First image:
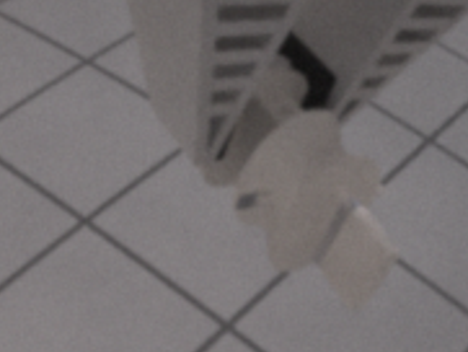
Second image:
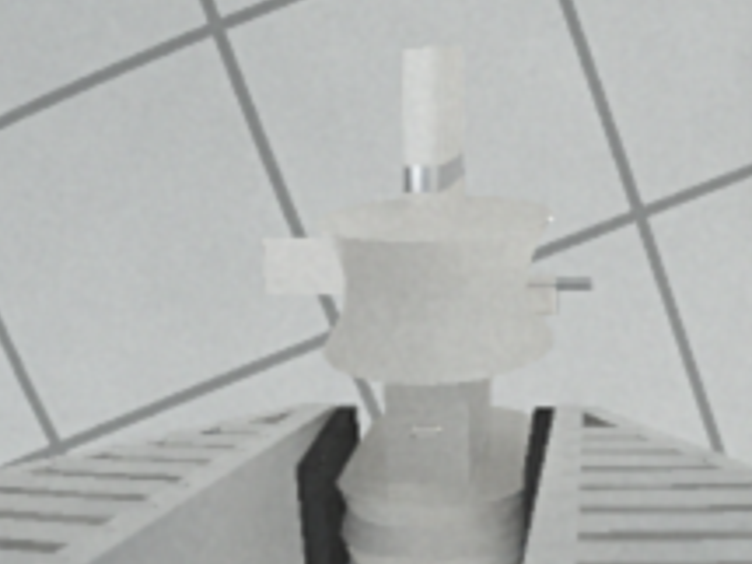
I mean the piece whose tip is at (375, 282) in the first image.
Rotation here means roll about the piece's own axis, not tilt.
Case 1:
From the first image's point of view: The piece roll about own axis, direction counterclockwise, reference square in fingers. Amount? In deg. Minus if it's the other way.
-1
